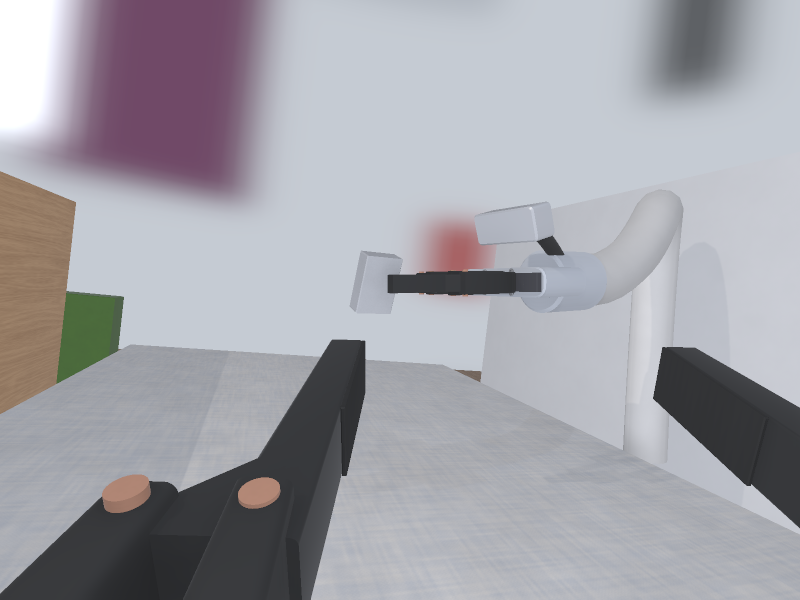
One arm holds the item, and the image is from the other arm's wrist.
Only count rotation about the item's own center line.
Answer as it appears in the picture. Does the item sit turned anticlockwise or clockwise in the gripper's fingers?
Clockwise
